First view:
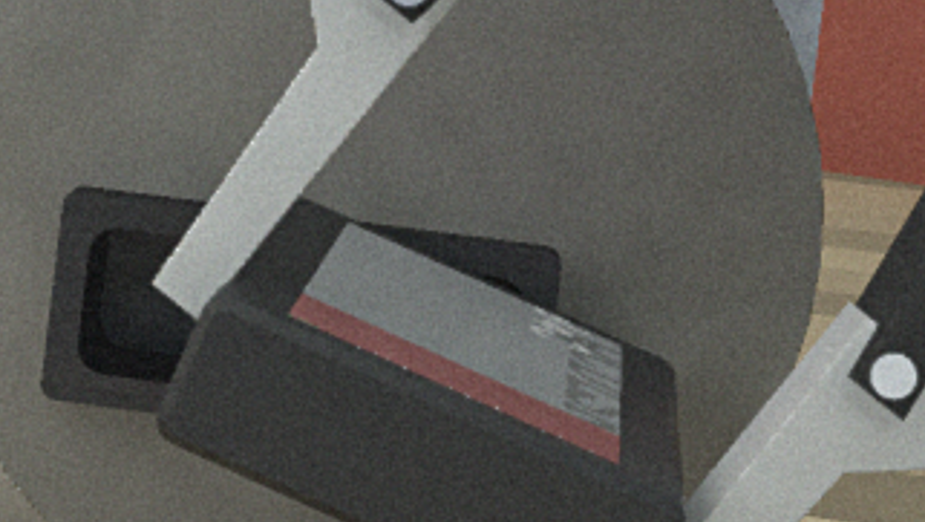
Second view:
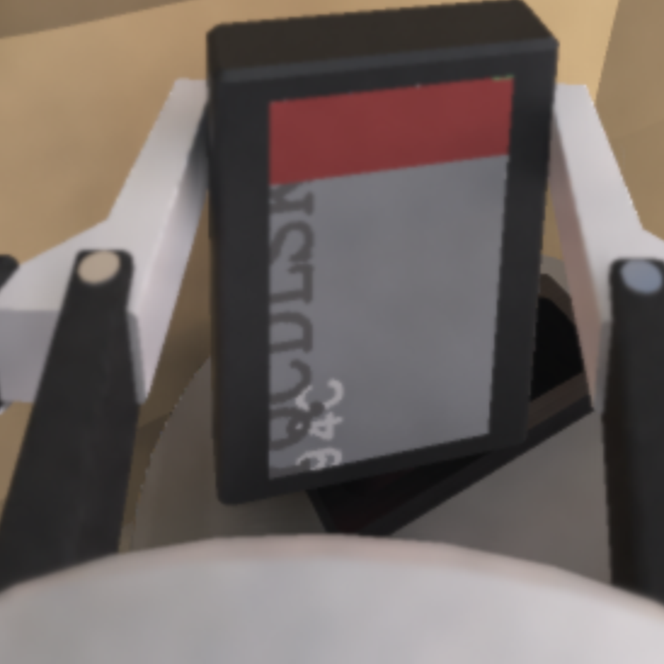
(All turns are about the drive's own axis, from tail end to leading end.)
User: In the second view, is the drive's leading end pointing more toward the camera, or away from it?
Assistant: away
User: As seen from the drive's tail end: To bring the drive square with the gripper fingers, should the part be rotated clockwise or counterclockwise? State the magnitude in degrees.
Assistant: 15 degrees clockwise
